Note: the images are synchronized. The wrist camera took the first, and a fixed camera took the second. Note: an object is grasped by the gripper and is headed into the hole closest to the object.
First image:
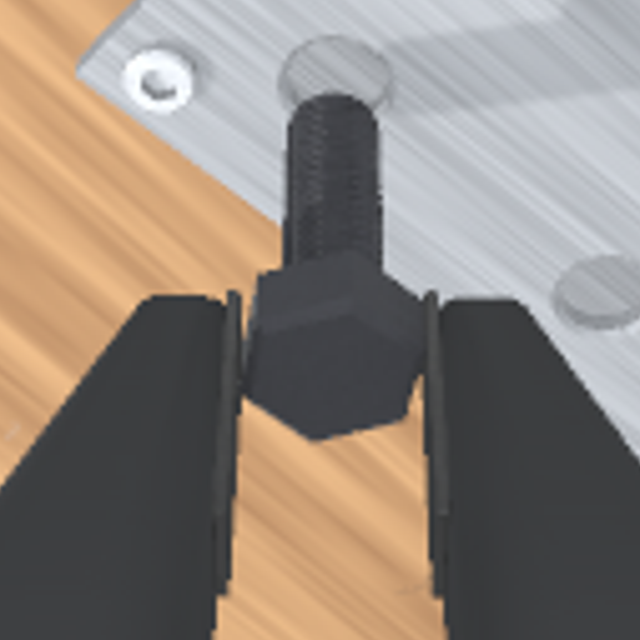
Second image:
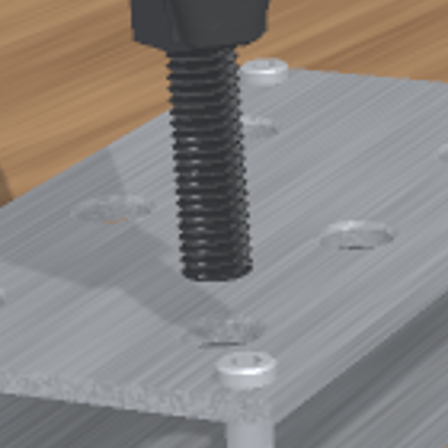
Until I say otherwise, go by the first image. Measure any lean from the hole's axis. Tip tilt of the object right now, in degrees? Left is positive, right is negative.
+2.4°
